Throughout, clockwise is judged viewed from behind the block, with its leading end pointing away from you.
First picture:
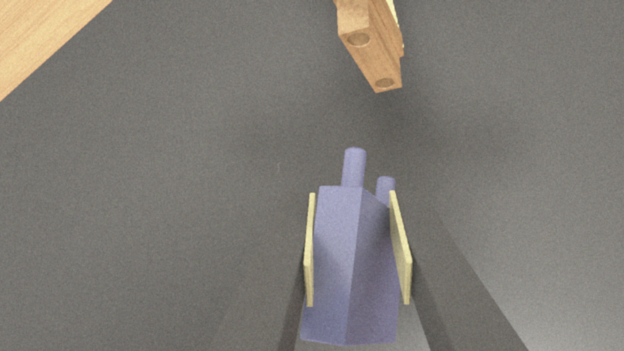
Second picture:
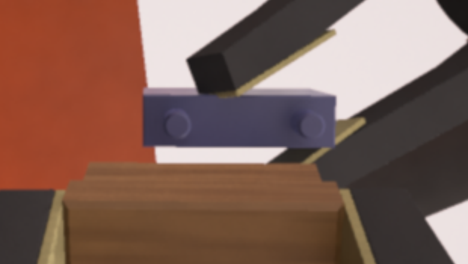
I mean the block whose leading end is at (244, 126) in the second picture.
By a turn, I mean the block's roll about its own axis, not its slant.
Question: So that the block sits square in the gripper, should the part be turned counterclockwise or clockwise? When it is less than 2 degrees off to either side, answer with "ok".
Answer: clockwise
